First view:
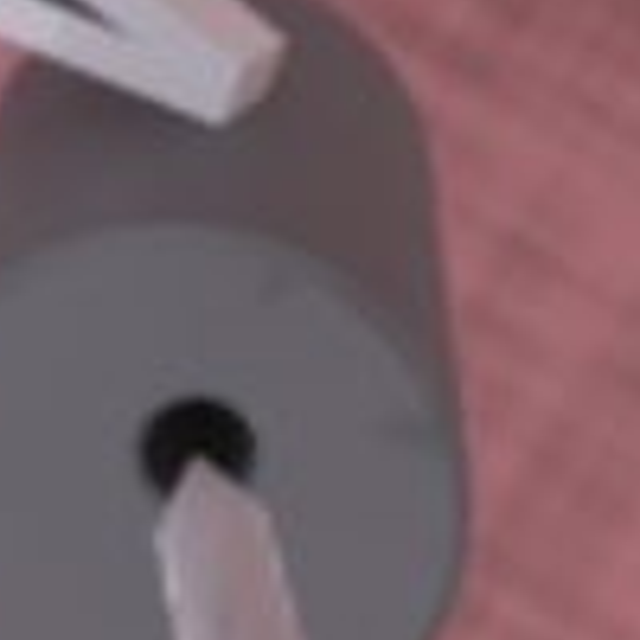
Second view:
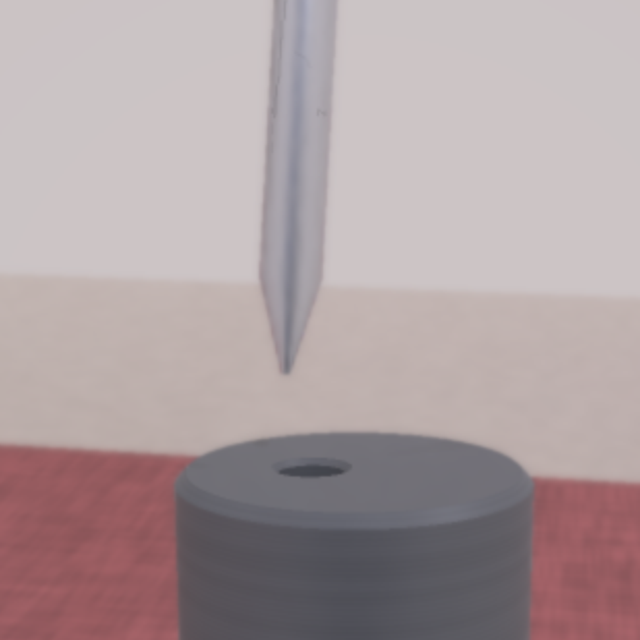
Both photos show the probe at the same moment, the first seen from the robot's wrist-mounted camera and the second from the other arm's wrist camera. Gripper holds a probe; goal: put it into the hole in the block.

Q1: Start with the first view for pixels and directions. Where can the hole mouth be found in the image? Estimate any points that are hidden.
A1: (198, 456)

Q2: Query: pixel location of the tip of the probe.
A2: (197, 465)

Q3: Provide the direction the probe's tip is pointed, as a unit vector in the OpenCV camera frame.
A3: [-0.17, -0.43, 0.89]

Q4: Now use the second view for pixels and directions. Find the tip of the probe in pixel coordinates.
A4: (285, 375)

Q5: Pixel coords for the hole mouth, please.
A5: (311, 467)

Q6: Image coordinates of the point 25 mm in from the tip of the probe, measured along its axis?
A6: (301, 74)

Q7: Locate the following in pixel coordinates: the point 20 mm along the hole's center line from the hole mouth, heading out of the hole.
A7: (309, 231)

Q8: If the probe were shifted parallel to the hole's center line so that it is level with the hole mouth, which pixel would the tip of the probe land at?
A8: (286, 468)

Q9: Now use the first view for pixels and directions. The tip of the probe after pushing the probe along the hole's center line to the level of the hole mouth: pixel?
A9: (202, 414)

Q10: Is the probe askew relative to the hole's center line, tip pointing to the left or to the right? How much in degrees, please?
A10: Left, 8°

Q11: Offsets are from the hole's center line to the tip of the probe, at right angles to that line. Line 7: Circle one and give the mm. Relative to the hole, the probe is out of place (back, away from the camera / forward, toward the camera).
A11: Forward, toward the camera, 2 mm

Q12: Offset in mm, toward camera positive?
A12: 2 mm

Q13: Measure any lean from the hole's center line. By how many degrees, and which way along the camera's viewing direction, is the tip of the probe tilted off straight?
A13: 6° toward the camera

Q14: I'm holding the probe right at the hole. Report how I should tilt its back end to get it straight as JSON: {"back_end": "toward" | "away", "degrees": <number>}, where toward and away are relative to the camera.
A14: {"back_end": "toward", "degrees": 6}
